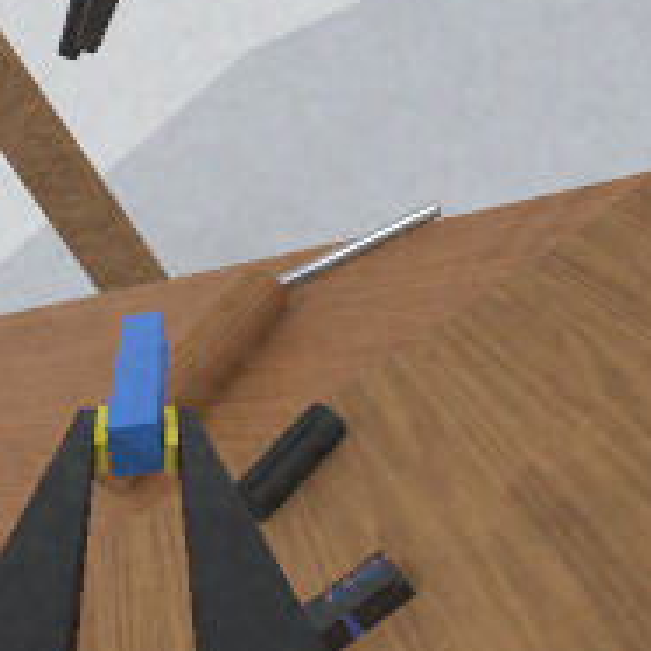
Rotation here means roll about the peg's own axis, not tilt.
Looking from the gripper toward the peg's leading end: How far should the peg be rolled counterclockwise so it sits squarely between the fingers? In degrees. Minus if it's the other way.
-10
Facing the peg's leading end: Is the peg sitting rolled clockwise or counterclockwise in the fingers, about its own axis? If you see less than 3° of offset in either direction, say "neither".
clockwise
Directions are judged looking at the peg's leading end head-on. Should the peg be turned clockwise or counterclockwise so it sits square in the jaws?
counterclockwise
